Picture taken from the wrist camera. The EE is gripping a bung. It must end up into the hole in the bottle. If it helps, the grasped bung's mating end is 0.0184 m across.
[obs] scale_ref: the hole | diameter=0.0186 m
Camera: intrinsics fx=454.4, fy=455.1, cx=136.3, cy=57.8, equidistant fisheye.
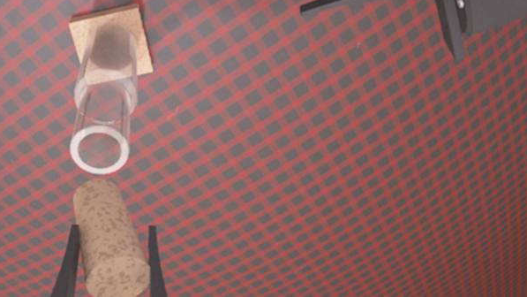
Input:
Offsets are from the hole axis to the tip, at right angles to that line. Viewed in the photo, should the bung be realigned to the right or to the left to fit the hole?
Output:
Left

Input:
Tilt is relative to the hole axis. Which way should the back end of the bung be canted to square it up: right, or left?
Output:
It should be canted left.

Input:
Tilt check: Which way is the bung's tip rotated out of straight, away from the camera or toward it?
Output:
The tip is rotated 5.7° away from the camera.

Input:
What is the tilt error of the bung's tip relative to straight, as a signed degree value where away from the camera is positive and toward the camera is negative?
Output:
+5.7°

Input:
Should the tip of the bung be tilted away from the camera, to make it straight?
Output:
No
